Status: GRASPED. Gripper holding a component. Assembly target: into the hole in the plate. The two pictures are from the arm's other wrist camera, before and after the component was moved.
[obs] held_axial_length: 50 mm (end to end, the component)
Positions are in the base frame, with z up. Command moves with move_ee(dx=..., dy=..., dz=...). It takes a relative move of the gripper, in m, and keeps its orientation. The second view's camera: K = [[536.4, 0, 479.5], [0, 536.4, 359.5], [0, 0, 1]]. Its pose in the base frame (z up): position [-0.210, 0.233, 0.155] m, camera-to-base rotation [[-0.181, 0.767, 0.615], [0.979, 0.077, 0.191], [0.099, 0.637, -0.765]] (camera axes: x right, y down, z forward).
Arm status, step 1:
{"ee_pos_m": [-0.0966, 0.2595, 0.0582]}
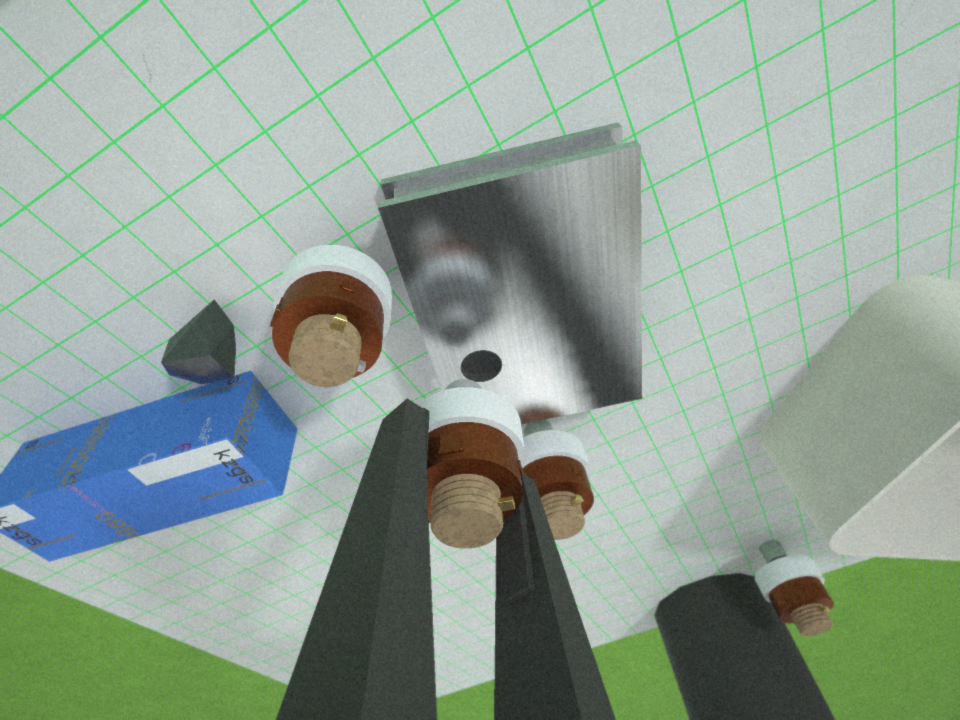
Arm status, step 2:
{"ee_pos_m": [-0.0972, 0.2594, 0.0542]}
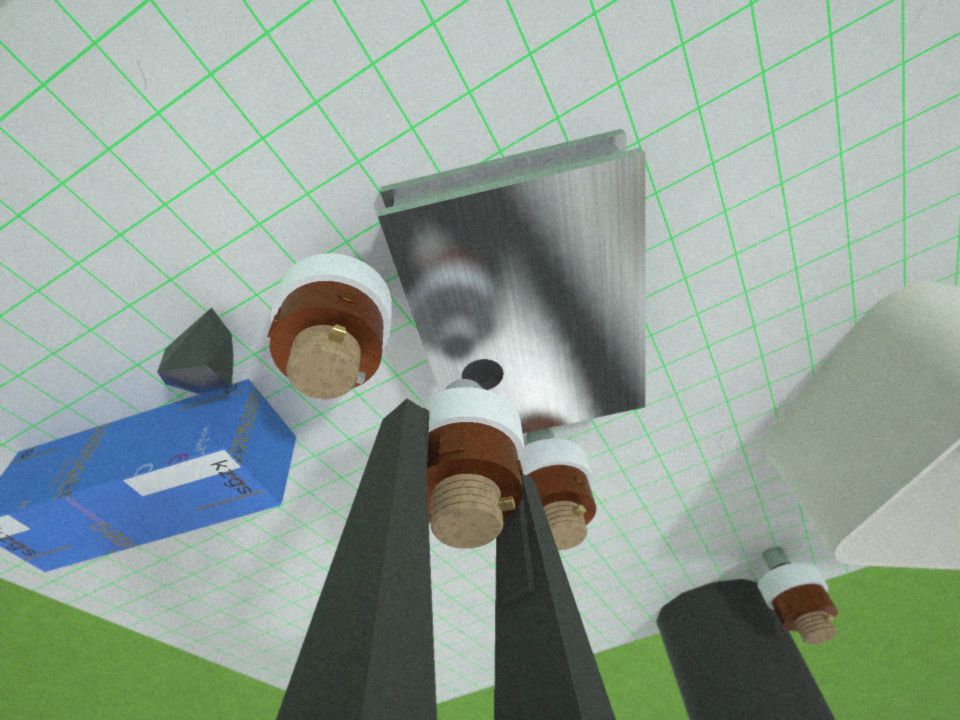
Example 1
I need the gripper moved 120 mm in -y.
move_ee(dx=0.0000, dy=-0.1200, dz=0.0000)
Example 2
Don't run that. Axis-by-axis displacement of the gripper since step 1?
[-0.0006, -0.0001, -0.0040]
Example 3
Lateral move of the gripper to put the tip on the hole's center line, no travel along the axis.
move_ee(dx=0.0018, dy=0.0077, dz=0.0000)
